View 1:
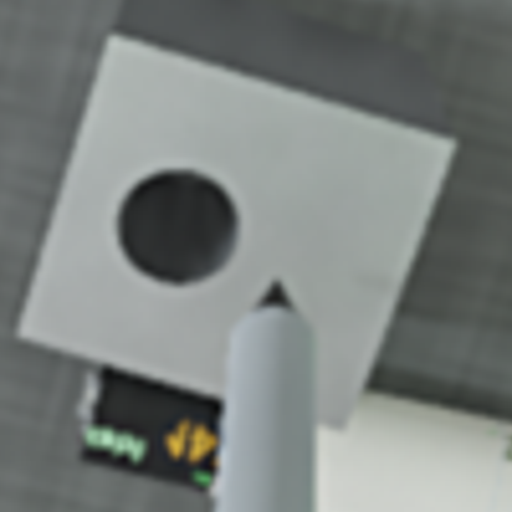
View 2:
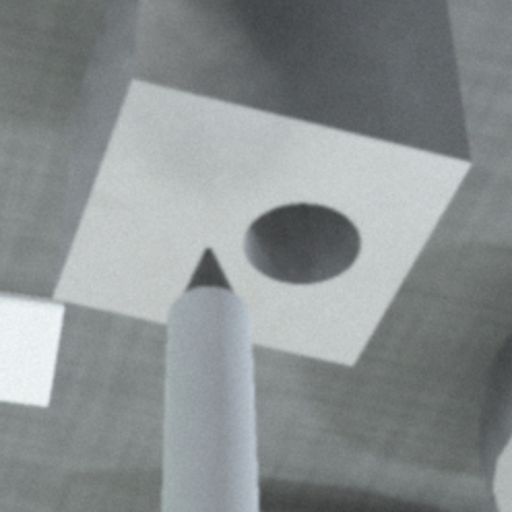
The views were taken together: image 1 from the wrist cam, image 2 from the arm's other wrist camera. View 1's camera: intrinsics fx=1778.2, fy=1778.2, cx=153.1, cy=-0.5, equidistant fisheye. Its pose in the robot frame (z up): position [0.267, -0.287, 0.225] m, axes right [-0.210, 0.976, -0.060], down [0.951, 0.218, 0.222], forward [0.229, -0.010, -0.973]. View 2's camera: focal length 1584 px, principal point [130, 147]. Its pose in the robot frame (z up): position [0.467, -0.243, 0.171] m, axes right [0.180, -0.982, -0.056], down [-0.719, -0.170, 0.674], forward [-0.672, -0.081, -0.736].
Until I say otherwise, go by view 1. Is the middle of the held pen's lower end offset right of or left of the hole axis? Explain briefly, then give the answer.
Leading end at [276, 283], hole at [178, 227]
Gap along the axis ≈ 5.4 mm
Pushed straight in, it lands at [276, 265]
Its miss has a component of 100.2 px right
Scale that way ≈ 8.98 px/mm
Offset = 100.2 / 8.98 = 11.2 mm
Final answer: right
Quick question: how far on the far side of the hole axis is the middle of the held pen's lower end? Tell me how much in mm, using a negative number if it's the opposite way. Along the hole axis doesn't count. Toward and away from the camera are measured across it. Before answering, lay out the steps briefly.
View 1: leading end at [276, 283], hole at [178, 227]
View 2: leading end at [208, 250], hole at [302, 244]
Let g be the gap along the axis, d the offset away from view 1's camera, and s the offset to the right in view 1
s ≈ 11.2 mm
In view 1 it looks 4.6 mm out along the axis: 0.35 g + 0.93 d - 0.08 s = 4.6
In view 2 it looks 0.4 mm out along the axis: 0.72 g - 0.69 d - 0.07 s = 0.4
Solving: g = 5.4 mm, d = 3.9 mm
Final answer: 3.9
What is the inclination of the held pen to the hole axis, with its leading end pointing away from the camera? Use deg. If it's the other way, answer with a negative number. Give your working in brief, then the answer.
If it were straight, the held pen would be seen about 22° from end-on
It's seen about 31° from end-on
Its back end leans 31 - 22 = 9° farther from the camera, so its leading end points closer to the camera
Final answer: -9
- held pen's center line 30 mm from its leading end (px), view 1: [269, 445]
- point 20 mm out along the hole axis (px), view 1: [168, 295]
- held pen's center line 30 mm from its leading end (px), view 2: [209, 433]
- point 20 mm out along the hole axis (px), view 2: [306, 376]
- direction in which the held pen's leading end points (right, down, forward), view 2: [0.04, -0.55, 0.83]
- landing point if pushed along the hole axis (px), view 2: [209, 217]
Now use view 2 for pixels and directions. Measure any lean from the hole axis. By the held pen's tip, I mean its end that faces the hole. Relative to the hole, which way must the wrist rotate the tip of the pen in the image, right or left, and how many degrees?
Right, 2 degrees
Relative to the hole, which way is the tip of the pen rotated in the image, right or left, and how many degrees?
Left, 2 degrees
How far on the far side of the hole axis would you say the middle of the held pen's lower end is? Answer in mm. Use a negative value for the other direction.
-4.6
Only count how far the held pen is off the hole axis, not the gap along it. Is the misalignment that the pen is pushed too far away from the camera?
No
